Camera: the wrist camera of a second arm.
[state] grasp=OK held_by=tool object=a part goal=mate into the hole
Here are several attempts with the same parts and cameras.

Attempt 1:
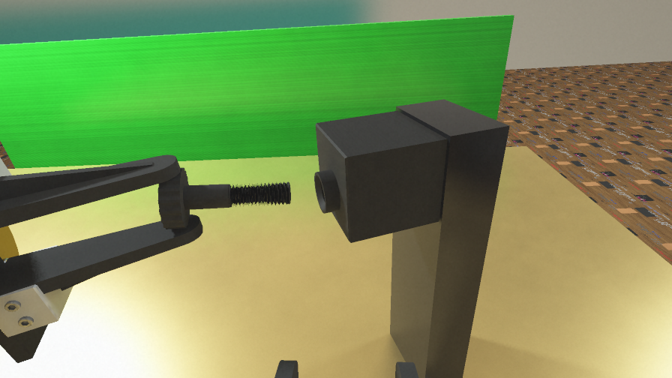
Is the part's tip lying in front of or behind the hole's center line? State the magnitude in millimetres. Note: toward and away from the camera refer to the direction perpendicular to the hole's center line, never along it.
4 mm behind
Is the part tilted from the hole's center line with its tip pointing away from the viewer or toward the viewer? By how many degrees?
0.4° away

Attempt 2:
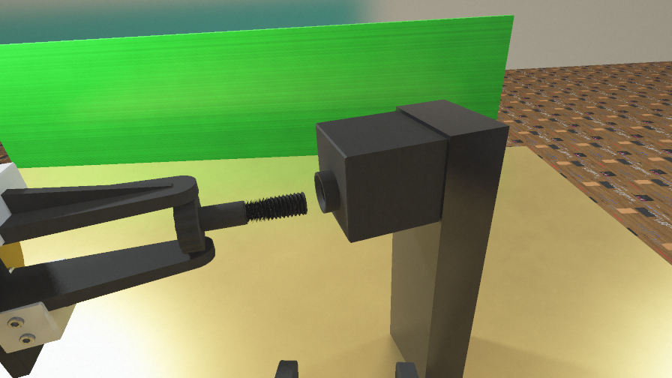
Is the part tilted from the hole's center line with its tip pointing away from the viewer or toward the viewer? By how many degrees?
1.6° away

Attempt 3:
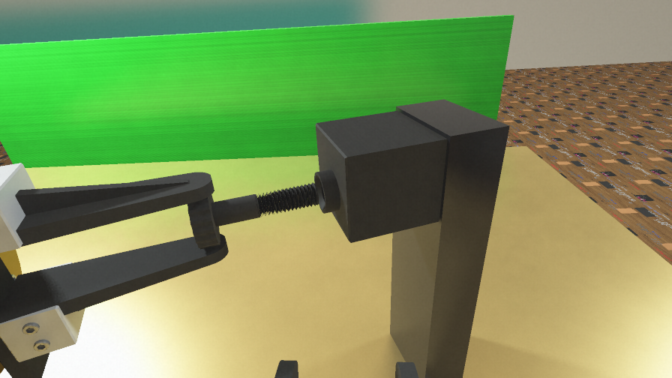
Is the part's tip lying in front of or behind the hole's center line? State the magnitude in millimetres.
0 mm
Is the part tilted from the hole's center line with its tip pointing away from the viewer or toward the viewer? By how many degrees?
0.2° away

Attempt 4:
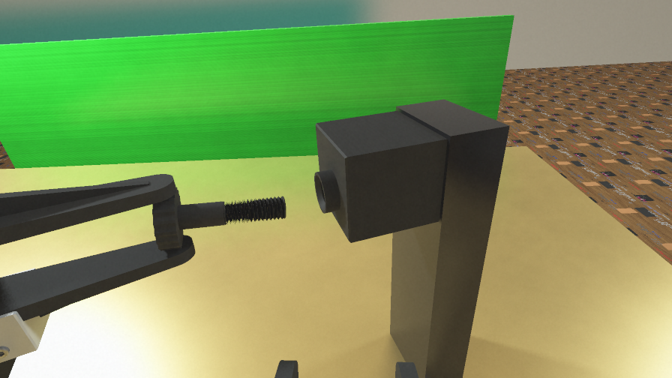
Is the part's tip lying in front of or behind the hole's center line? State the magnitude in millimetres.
5 mm behind
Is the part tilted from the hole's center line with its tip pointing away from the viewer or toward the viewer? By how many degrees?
3.9° away

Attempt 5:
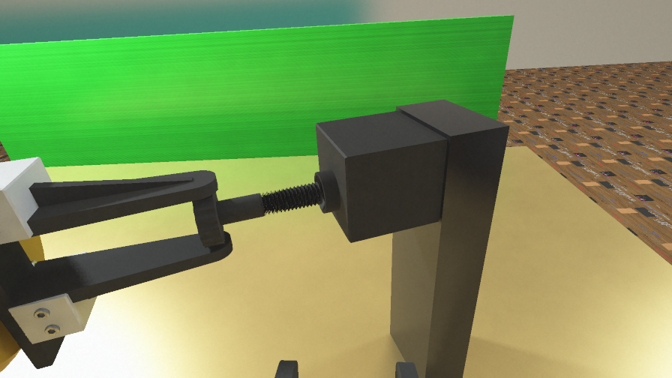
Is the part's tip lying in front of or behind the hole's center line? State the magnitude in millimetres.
0 mm
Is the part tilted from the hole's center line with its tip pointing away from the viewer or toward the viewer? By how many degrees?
0.0°

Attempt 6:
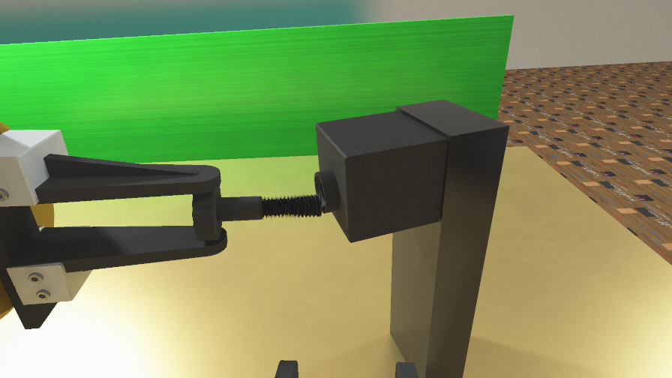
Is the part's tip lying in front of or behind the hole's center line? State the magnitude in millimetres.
0 mm
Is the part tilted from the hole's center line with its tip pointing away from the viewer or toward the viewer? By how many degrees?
3.6° toward

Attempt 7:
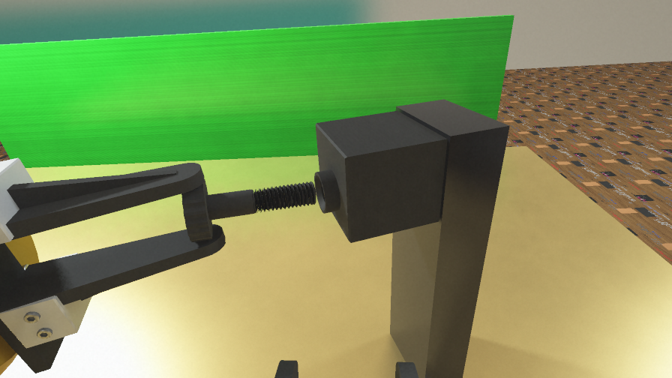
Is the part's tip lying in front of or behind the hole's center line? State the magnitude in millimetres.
3 mm in front
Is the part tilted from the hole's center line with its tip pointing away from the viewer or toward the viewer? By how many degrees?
2.0° away

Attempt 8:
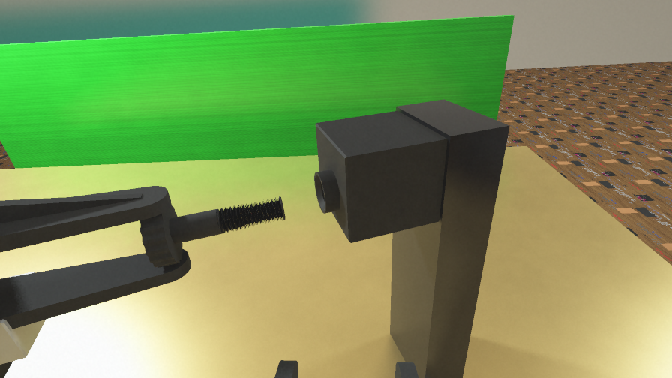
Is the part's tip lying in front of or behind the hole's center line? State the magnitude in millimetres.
5 mm in front
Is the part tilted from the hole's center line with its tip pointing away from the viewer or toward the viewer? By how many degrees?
2.1° toward
